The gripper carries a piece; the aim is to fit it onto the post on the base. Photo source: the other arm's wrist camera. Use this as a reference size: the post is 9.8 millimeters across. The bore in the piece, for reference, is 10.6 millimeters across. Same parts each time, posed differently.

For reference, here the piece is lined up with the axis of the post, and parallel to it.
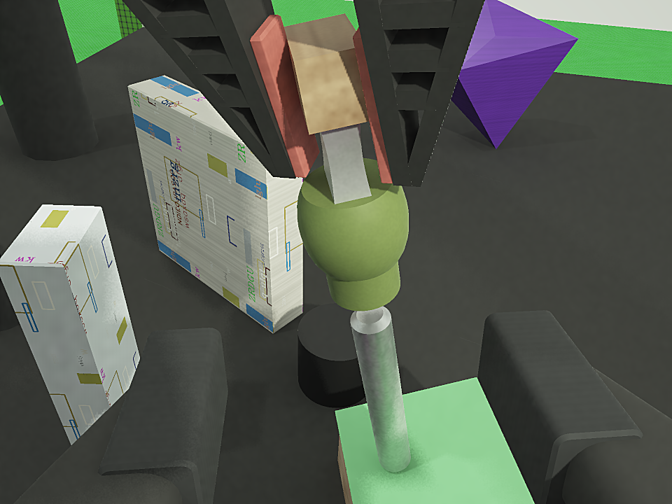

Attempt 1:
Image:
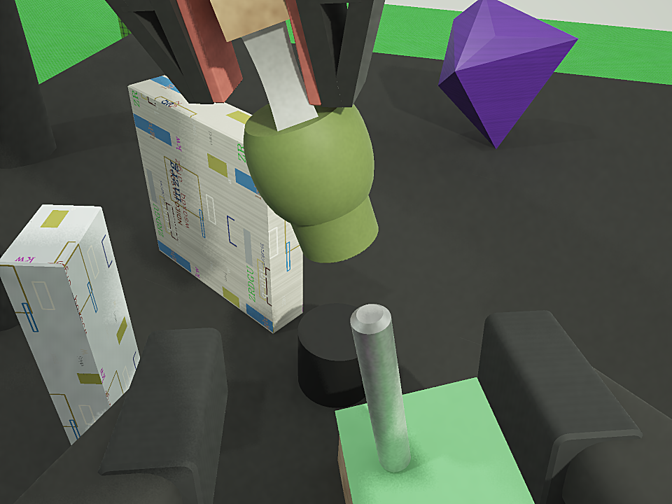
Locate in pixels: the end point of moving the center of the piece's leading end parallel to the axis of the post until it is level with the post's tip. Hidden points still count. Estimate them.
[357, 328]

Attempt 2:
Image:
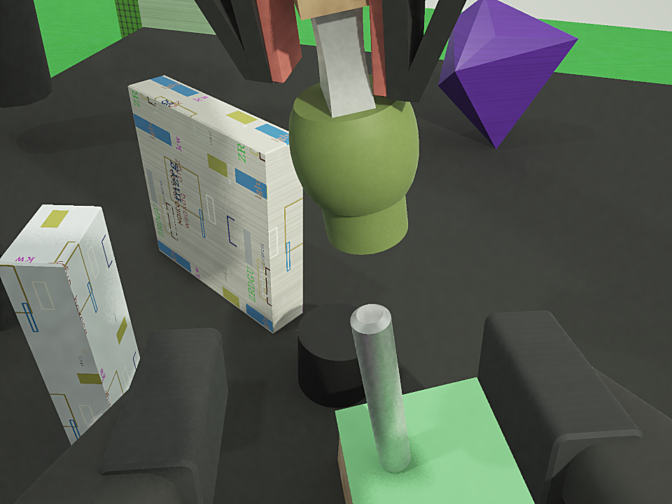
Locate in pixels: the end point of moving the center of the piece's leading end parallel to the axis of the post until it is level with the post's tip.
[382, 327]

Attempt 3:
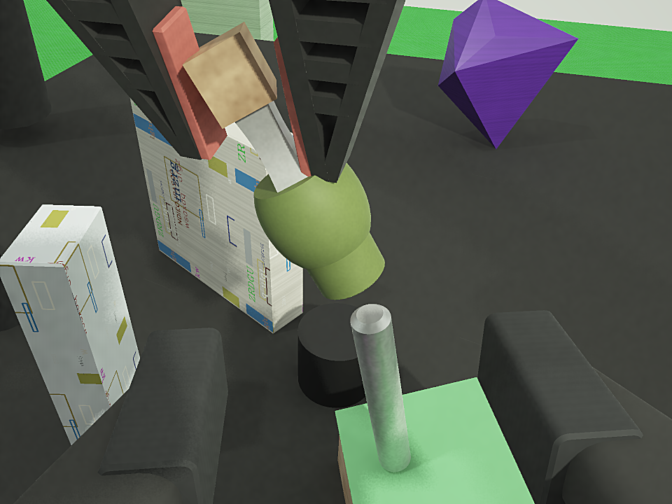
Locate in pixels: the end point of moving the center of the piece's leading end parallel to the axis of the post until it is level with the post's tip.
[359, 311]

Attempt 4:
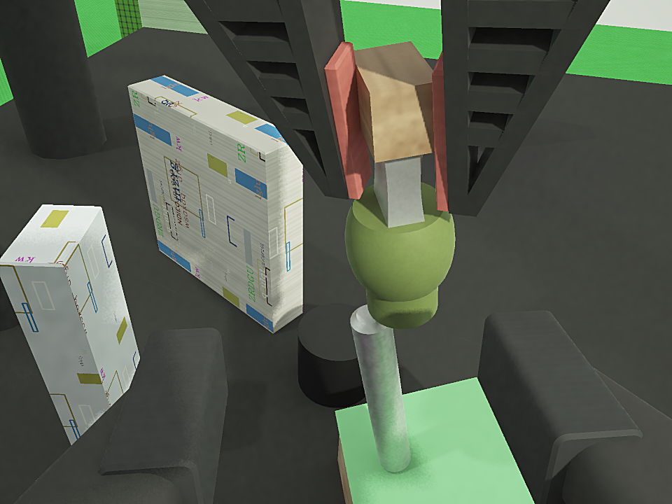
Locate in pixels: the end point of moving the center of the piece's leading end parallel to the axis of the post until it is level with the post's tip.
[403, 313]

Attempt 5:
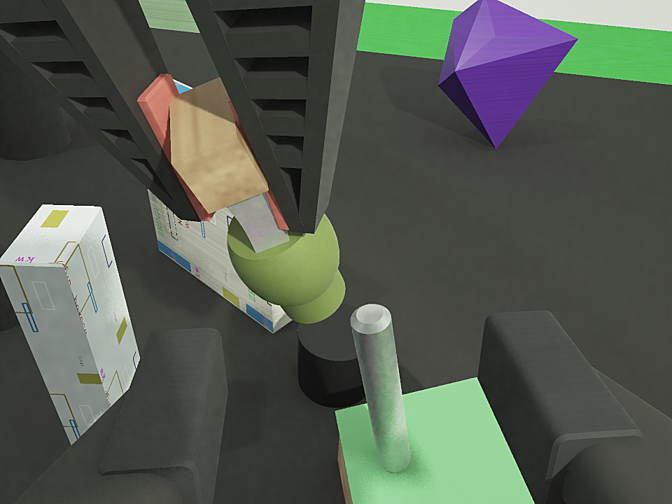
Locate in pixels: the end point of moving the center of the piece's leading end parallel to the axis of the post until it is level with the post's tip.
[316, 305]

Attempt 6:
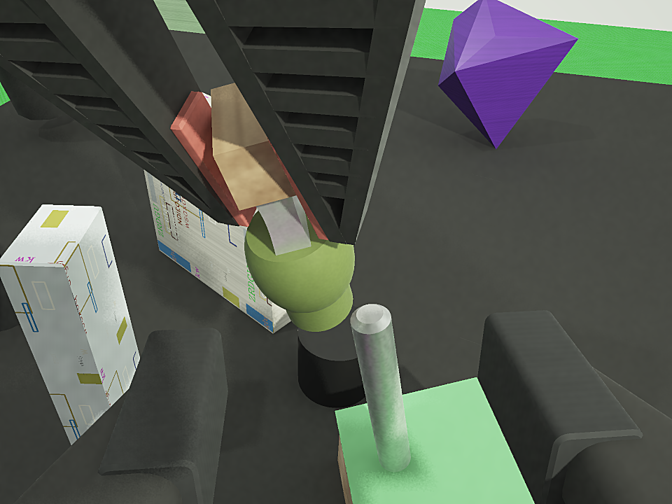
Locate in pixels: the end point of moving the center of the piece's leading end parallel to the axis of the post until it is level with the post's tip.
[322, 311]

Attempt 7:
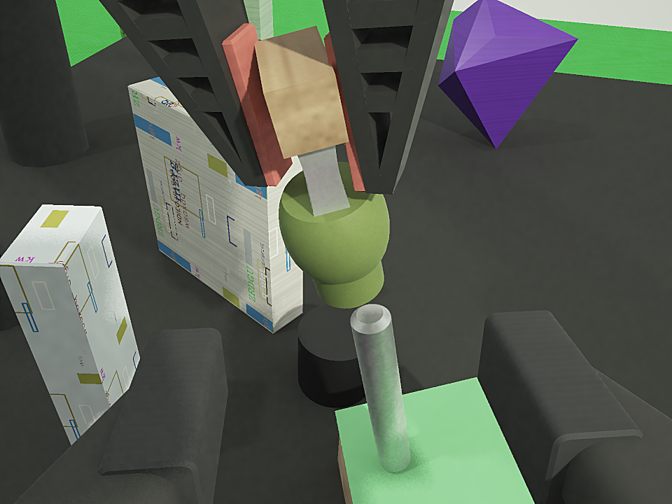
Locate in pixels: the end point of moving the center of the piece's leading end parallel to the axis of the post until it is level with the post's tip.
[354, 305]
